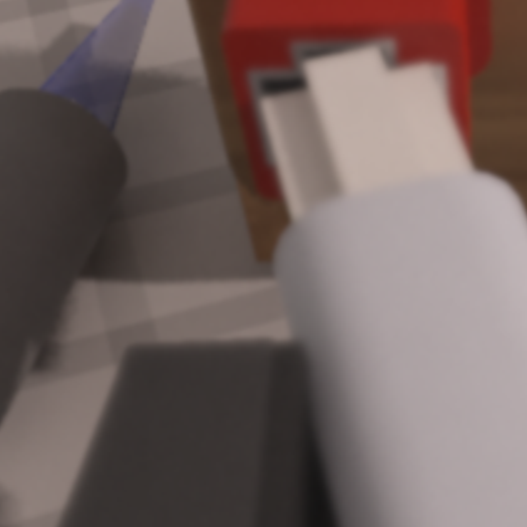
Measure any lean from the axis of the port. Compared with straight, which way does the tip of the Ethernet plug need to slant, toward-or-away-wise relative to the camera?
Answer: Toward the camera
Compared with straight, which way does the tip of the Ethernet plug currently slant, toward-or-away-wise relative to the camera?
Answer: Away from the camera
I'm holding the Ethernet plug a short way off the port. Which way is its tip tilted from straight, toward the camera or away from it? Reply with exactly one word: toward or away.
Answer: away
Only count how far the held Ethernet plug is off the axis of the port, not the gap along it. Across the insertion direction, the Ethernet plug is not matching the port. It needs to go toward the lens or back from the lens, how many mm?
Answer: Back from the lens, 1.3 mm.
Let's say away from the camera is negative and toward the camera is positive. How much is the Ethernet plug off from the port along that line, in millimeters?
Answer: +1.3 mm
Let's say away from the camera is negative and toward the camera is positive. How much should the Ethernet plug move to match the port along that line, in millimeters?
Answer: -1.3 mm
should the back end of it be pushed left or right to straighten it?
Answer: left
